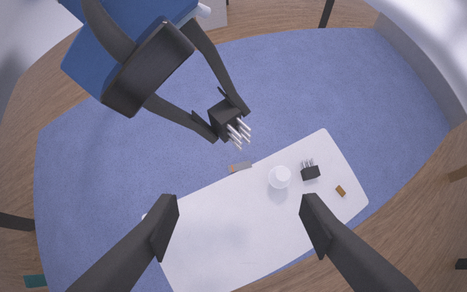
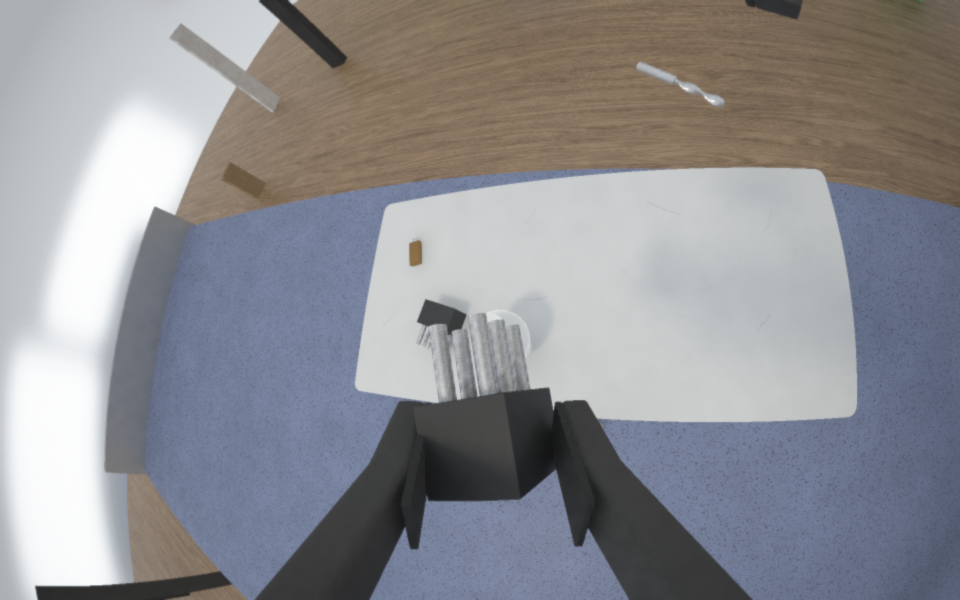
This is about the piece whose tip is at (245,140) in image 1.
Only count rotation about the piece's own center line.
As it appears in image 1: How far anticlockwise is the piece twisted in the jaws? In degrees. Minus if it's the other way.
-26.7

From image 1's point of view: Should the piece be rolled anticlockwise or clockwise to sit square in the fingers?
Anticlockwise
